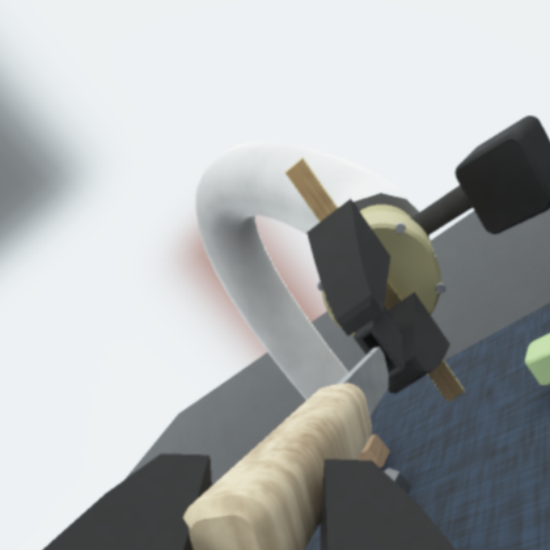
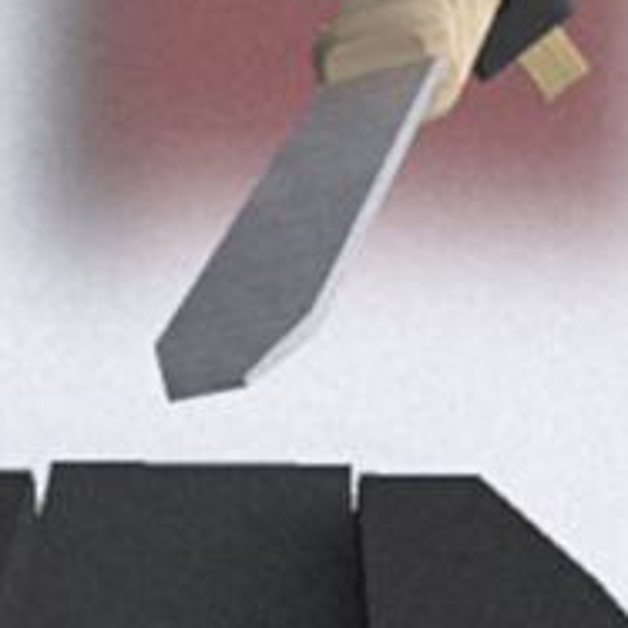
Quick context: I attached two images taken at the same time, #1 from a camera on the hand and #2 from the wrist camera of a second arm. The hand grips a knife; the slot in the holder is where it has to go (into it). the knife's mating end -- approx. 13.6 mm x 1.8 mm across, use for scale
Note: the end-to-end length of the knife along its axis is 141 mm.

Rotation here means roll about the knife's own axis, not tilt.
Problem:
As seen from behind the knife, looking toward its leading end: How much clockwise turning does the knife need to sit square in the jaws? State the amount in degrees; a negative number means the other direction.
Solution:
17

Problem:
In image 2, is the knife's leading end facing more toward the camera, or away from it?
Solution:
toward
